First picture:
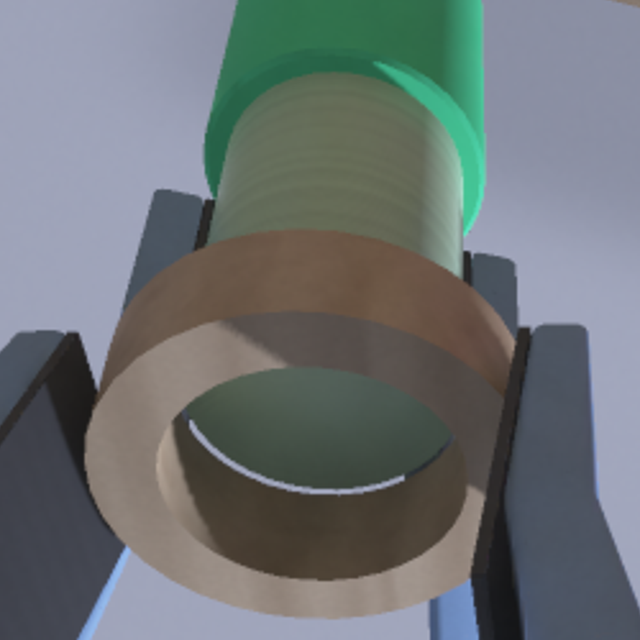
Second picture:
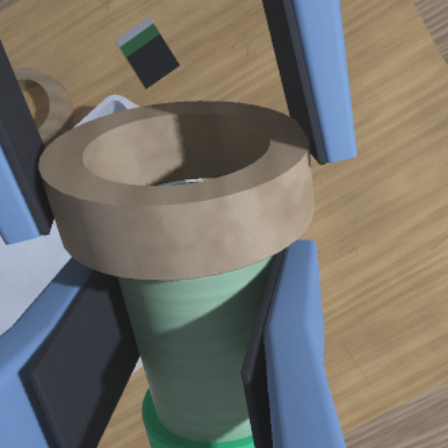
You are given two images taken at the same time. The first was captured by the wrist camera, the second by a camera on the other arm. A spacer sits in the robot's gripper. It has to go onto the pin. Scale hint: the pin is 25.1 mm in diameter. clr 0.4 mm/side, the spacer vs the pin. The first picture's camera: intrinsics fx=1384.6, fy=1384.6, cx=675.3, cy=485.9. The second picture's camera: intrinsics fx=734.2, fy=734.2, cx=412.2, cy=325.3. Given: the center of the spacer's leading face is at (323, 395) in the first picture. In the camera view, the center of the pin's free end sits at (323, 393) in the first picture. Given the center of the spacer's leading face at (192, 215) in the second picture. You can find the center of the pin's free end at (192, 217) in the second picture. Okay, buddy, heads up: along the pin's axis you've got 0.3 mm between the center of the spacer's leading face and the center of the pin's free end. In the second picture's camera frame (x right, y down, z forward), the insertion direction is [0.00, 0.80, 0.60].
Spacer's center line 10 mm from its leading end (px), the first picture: (316, 473)
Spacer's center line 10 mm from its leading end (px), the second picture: (180, 153)
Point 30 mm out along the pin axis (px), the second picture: (150, 7)
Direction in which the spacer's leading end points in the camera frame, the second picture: [-0.01, 0.80, 0.59]
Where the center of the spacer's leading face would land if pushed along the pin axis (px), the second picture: (192, 217)
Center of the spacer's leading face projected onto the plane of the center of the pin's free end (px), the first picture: (324, 393)
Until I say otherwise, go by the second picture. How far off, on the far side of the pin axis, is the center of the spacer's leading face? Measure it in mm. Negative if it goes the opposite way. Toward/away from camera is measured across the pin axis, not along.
0.0
